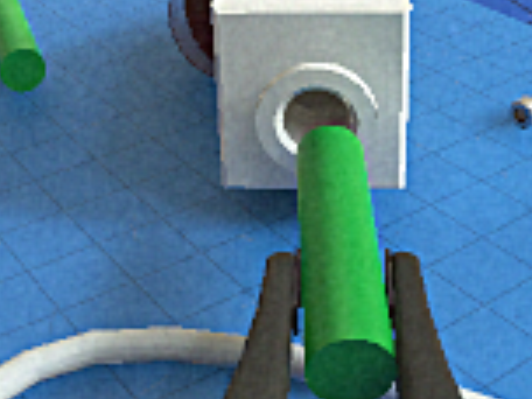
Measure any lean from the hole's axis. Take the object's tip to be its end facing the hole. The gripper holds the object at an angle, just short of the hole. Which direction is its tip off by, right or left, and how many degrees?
Left, 3 degrees
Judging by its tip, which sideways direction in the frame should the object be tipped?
Right
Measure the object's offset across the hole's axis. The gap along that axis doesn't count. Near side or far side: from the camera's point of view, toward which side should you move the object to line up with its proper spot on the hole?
Near side
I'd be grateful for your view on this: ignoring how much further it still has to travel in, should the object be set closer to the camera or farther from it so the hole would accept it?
closer
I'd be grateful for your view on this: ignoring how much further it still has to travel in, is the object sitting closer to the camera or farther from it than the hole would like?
farther
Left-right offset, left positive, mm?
-2.8 mm
